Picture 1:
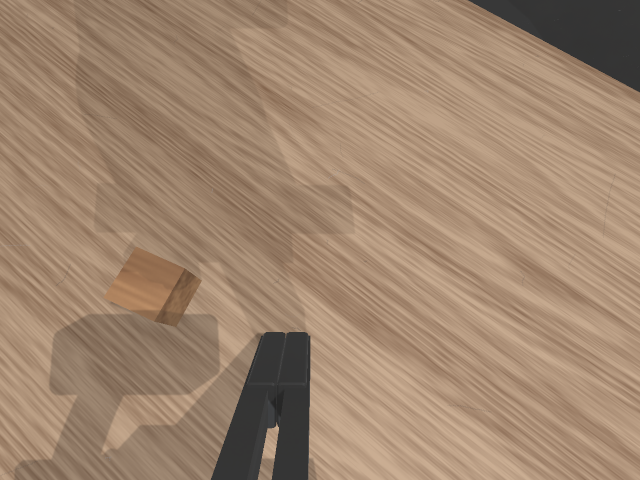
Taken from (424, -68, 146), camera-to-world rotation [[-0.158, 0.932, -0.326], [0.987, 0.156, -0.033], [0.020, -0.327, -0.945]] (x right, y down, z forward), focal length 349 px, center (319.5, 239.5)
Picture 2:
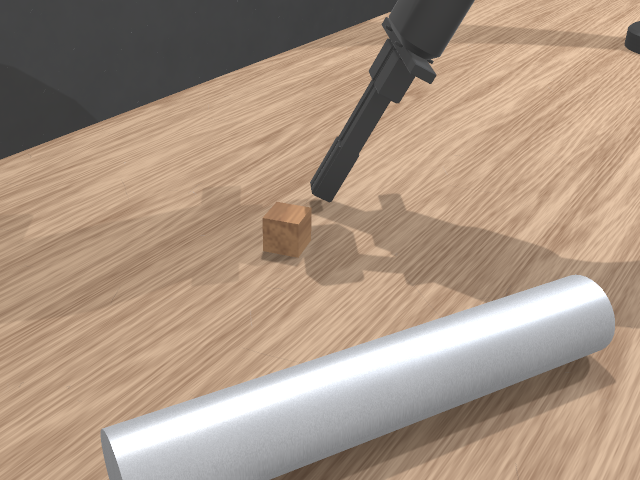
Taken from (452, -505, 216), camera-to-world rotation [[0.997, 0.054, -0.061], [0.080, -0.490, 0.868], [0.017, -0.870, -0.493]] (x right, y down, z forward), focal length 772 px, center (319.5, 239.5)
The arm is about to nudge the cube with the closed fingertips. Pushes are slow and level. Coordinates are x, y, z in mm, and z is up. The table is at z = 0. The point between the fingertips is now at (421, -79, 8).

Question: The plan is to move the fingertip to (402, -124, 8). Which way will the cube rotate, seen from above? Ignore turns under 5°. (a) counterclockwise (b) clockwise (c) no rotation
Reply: a
